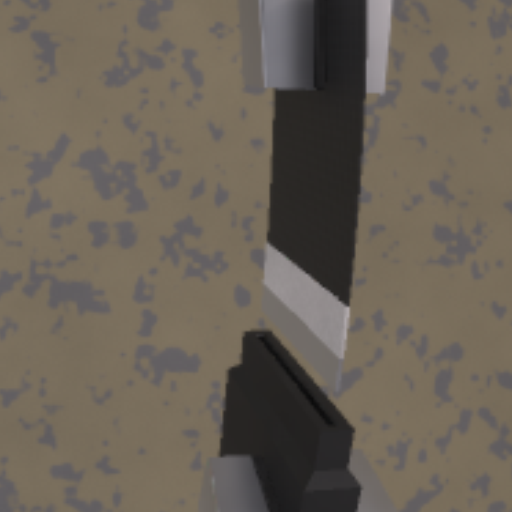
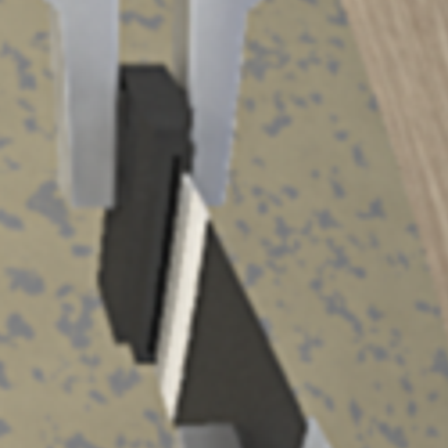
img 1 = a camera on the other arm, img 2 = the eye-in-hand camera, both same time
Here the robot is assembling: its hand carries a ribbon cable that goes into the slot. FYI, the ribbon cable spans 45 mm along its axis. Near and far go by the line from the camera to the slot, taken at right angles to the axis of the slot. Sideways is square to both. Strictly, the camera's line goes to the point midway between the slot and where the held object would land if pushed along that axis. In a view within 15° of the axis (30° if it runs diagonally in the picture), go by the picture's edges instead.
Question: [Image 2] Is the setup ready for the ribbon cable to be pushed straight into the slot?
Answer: Yes. It's lined up and straight, so push it straight in.
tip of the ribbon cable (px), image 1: (295, 345)
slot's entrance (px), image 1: (292, 373)
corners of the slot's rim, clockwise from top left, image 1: (257, 335), (263, 335), (335, 422), (328, 422)
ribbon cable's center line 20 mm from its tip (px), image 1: (308, 189)
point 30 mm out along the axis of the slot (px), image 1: (311, 138)
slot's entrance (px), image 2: (164, 262)
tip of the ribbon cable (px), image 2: (171, 279)
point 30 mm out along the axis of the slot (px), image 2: (225, 416)
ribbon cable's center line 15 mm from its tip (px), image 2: (200, 352)
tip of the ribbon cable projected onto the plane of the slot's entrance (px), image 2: (164, 262)
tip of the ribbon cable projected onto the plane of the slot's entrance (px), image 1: (292, 373)
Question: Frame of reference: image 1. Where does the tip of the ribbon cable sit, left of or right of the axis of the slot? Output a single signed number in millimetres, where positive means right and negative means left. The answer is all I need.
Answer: 0
